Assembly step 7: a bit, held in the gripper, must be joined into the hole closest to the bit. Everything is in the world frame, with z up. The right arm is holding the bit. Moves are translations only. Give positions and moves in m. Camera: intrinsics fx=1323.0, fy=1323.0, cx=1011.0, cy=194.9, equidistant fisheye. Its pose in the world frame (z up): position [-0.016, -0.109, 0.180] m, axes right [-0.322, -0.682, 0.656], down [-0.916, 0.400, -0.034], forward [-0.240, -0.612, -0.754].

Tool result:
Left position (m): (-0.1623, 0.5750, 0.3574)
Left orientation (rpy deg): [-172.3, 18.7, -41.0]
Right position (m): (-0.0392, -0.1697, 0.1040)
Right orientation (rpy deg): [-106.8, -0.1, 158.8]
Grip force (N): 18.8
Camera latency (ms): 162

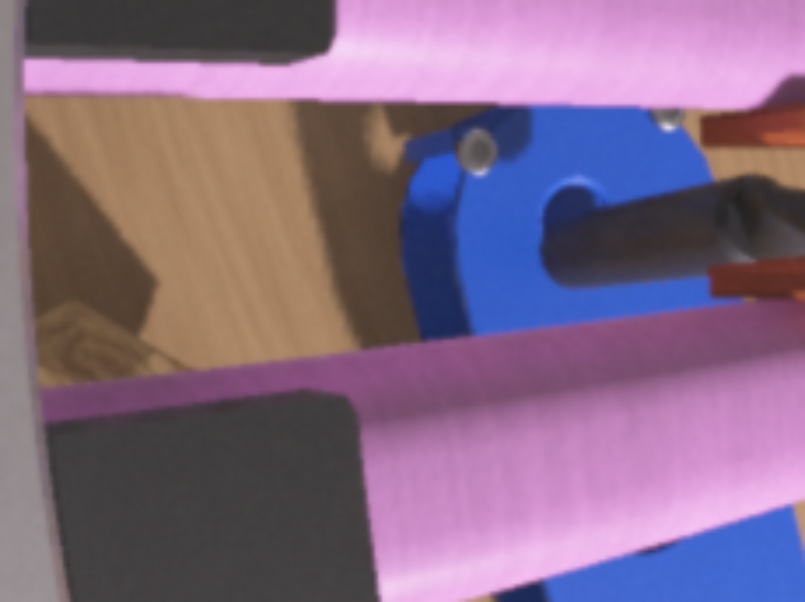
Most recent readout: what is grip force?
18.8 N

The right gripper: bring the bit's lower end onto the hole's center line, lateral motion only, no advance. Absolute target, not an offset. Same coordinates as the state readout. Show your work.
Now at (-0.0392, -0.1697, 0.1040)
Move by (0.0019, -0.0051, 0.0000)
x: -0.0392 + 0.0019 = -0.0373
y: -0.1697 - 0.0051 = -0.1748
z: 0.1040 + 0.0000 = 0.1040
=> (-0.0373, -0.1748, 0.1040)

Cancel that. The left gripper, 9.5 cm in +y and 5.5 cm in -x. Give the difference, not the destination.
(-0.0550, 0.0950, 0.0000)
